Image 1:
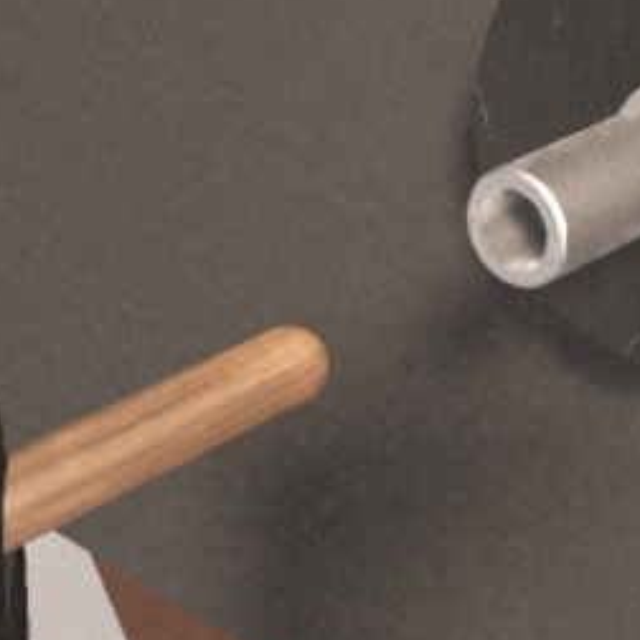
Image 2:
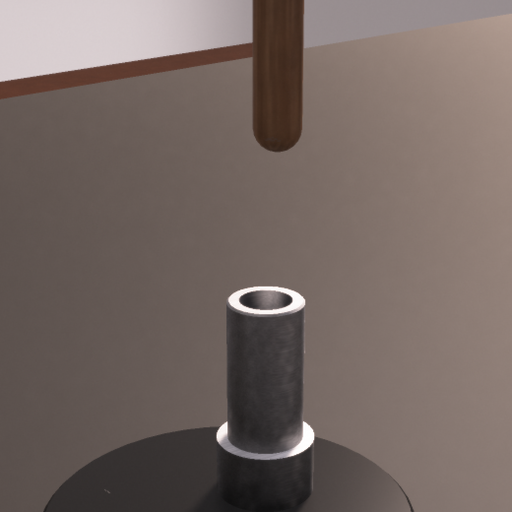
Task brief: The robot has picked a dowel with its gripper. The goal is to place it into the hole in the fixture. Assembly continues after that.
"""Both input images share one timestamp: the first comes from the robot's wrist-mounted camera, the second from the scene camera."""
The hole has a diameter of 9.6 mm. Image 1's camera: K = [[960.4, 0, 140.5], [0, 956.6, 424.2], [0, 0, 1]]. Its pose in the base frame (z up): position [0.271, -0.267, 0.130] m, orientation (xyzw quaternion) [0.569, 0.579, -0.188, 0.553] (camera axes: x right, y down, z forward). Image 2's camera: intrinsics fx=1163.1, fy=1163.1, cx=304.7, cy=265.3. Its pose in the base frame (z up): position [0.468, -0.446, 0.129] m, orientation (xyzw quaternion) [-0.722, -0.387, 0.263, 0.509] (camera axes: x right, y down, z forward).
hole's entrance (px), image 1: [512, 230]
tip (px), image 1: [320, 350]
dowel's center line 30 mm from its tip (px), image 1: [60, 476]
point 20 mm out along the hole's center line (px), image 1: [370, 297]
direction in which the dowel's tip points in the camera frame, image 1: [0.85, -0.41, 0.32]
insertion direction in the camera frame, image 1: [0.85, -0.41, 0.32]
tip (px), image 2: [277, 150]
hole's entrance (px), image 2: [265, 299]
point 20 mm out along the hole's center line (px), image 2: [266, 190]
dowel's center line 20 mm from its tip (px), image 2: [278, 29]
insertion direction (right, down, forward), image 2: [-0.01, 0.94, 0.34]
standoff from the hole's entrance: 27.4 mm
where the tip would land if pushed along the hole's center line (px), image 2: [276, 304]
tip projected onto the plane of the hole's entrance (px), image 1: [516, 255]
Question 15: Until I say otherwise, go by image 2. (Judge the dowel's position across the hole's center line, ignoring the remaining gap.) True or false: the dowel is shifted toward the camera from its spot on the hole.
True
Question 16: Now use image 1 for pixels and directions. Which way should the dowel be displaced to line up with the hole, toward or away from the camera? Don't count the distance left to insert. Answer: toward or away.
toward
